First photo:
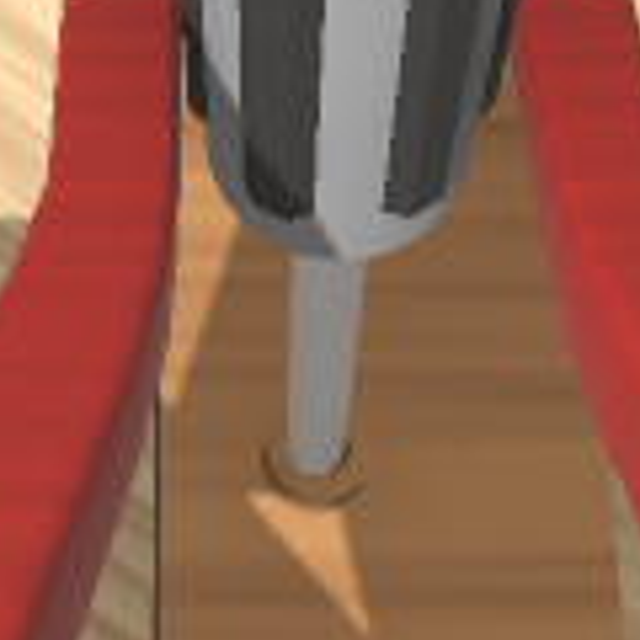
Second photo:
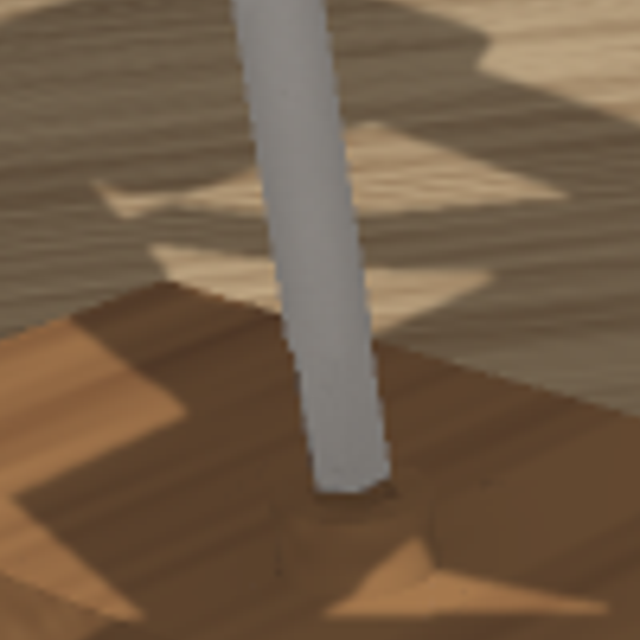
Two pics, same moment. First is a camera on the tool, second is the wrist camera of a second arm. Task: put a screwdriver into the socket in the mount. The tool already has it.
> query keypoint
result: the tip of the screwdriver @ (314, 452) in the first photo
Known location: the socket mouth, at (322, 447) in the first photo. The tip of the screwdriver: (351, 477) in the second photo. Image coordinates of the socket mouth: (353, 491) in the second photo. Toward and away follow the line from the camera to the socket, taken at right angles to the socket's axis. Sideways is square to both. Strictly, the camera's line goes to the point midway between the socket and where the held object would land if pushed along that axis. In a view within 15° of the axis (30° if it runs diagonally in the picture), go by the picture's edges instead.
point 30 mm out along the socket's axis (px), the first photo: (375, 344)
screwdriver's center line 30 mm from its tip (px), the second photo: (284, 44)
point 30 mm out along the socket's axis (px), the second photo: (327, 45)
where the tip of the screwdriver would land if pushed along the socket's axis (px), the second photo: (353, 500)
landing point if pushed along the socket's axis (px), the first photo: (312, 456)
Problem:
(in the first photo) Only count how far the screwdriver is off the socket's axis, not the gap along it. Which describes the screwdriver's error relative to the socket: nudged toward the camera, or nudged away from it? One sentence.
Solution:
It's nudged toward the camera.
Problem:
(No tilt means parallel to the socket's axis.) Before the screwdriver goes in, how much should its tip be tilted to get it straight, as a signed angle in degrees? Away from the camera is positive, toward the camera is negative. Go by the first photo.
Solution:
-3°
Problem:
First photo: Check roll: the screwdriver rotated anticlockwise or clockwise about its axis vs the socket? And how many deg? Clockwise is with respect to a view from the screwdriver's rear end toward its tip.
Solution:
clockwise, 7 deg
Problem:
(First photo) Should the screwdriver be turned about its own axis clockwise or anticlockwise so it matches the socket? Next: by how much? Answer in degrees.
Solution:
anticlockwise, 7 deg
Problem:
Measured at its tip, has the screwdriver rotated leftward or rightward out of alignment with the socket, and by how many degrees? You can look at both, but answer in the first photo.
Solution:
Rightward, 6°
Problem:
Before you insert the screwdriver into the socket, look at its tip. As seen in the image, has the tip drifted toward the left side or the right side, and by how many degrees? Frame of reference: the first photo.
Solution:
The right side, 6 degrees
